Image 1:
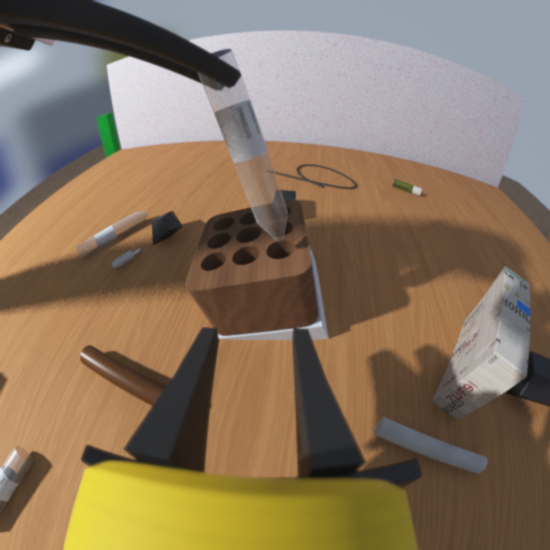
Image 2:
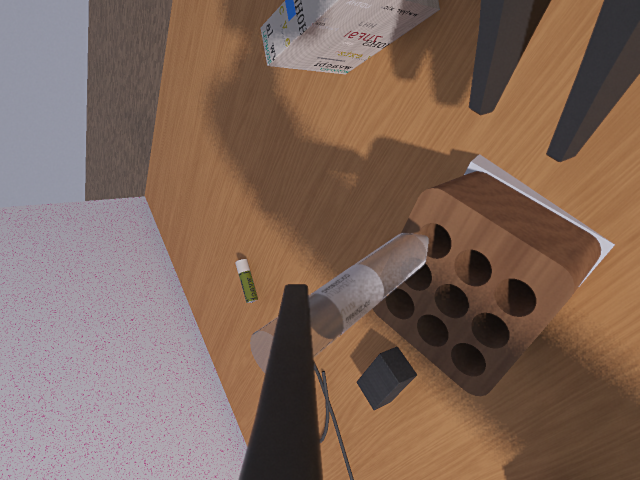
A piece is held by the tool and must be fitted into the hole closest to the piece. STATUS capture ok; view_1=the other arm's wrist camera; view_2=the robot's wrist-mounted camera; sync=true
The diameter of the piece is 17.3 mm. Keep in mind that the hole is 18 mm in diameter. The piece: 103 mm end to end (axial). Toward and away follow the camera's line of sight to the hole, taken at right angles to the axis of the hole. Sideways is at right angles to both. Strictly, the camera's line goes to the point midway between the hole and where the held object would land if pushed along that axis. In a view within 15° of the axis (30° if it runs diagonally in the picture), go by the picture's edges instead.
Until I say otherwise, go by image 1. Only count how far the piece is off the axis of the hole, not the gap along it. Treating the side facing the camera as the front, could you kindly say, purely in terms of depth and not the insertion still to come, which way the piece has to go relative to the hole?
Toward the back
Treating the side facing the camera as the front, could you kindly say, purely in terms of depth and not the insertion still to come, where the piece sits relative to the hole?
In front of it
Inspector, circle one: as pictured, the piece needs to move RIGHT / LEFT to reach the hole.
Left
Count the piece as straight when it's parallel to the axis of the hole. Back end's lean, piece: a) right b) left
b
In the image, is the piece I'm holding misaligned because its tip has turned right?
Yes
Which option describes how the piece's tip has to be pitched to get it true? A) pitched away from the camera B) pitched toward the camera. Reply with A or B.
A
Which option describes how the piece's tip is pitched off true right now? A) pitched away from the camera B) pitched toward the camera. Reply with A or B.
B
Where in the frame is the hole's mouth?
(280, 249)
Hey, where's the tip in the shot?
(280, 239)
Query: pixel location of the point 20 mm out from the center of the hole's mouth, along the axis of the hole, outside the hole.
(273, 221)
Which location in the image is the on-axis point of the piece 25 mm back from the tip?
(266, 201)
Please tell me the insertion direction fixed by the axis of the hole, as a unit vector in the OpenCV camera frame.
[0.21, 0.70, 0.69]
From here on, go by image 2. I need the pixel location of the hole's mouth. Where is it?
(434, 241)
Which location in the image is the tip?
(424, 239)
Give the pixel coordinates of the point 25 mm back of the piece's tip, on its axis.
(398, 259)
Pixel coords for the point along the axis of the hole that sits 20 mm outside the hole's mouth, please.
(412, 253)
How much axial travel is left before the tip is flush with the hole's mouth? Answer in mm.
10 mm
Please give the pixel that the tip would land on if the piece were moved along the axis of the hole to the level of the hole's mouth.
(434, 233)
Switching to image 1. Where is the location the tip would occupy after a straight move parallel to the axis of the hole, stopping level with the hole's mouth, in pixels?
(283, 252)
